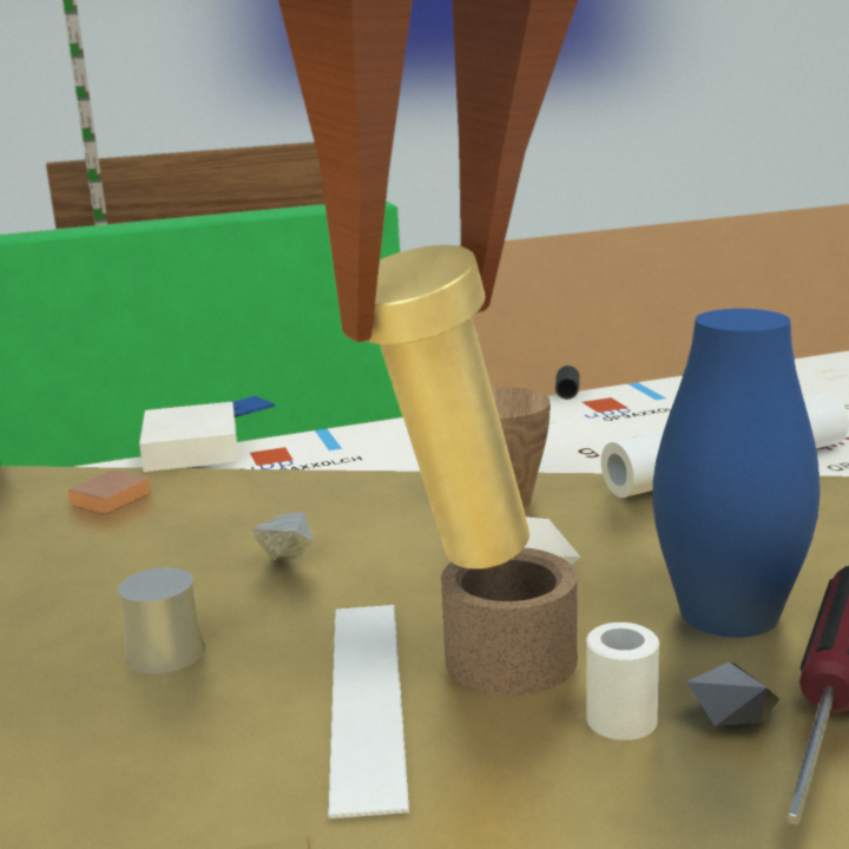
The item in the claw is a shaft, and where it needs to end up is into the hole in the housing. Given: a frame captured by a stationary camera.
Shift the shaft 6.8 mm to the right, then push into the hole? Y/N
No. Swing the shaft's upper end 12° to the right and 11° further from the camera, pivoting on its bottom. Then make that move, and push it straight in.
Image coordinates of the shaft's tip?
(488, 545)
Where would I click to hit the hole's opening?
(508, 576)
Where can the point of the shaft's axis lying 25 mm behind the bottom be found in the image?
(471, 487)
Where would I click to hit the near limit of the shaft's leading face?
(490, 567)
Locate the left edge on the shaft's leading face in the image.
(451, 552)
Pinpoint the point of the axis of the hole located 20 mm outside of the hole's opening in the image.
(507, 524)
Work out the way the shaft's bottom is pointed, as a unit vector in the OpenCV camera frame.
[0.26, 0.84, 0.47]
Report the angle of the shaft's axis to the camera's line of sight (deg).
55
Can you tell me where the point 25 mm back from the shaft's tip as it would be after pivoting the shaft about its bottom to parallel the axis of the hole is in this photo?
(486, 479)
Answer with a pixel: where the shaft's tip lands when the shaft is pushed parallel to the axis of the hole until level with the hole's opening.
(489, 577)
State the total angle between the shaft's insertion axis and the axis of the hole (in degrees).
16
